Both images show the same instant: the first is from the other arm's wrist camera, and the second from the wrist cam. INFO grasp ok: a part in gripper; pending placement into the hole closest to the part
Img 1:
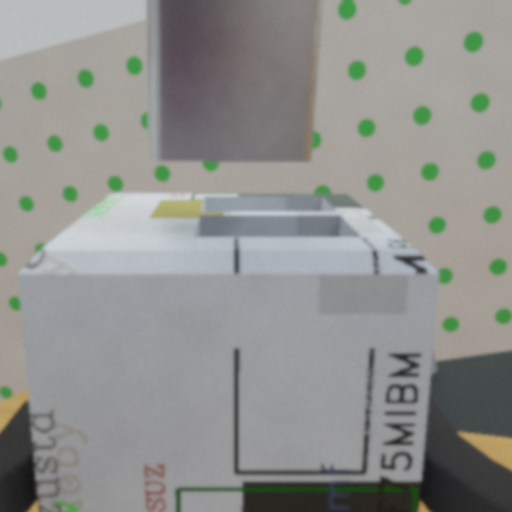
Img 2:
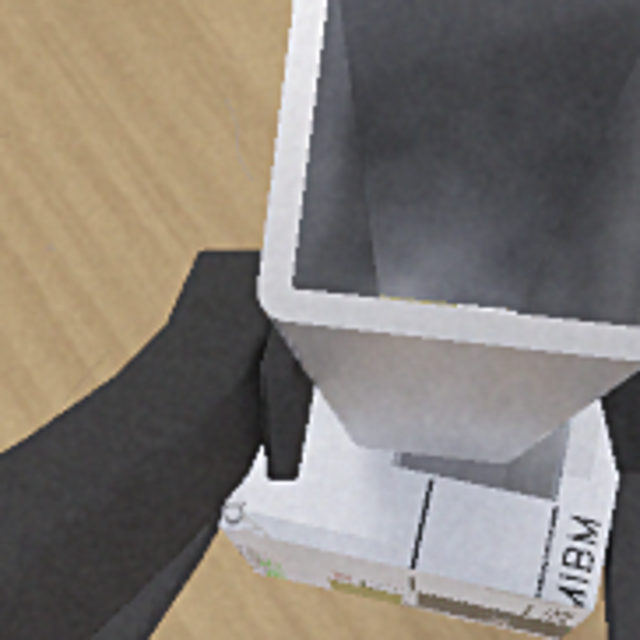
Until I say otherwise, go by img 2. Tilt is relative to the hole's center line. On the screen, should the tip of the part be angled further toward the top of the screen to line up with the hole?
No
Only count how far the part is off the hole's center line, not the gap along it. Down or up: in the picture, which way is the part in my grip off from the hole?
up
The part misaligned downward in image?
No
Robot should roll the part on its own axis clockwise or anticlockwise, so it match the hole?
clockwise
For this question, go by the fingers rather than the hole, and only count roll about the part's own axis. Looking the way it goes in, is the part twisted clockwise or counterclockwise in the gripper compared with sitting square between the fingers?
It's twisted clockwise in the gripper.
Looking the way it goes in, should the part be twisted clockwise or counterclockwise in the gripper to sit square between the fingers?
It should be twisted counterclockwise in the gripper.
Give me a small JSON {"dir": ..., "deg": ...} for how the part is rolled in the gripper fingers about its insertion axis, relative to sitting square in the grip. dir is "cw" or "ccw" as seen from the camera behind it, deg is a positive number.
{"dir": "cw", "deg": 8}
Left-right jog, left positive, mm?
-6.5 mm
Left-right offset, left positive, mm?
6.5 mm
